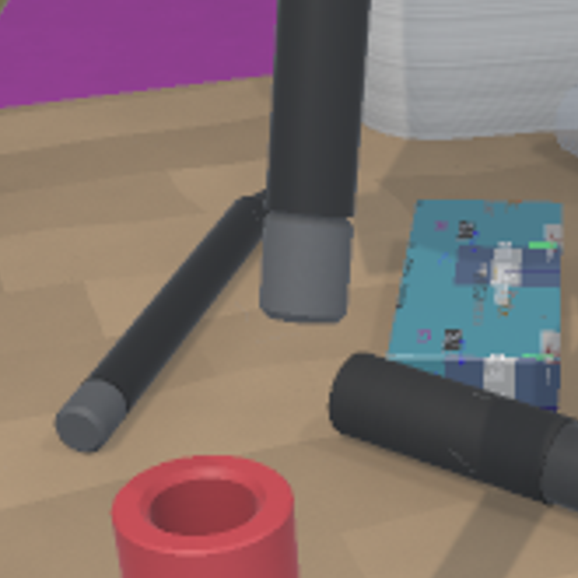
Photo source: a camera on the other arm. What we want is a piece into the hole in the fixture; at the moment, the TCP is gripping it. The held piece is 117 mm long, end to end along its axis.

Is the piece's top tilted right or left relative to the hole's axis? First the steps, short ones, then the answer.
Leading end at [302, 319]
20 mm back along its center line: [315, 135]
If it were straight, that would be at [290, 146]
The difference has a component of 27.9 px right
At about 9.35 px/mm, that's 27.9 / 9.35 = 3.0 mm
Its top leans asin(3.0 / 20) = 9° that way, so its leading end points left
Answer: Right
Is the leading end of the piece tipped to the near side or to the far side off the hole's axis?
Near side
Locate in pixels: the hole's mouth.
[202, 500]
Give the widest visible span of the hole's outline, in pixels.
110
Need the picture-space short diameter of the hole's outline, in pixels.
59
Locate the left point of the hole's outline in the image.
[147, 504]
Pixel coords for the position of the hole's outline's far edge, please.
[201, 471]
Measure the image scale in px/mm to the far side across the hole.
4.4
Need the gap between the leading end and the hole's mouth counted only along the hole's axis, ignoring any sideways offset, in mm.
23.9
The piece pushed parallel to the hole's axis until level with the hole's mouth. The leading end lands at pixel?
[314, 497]
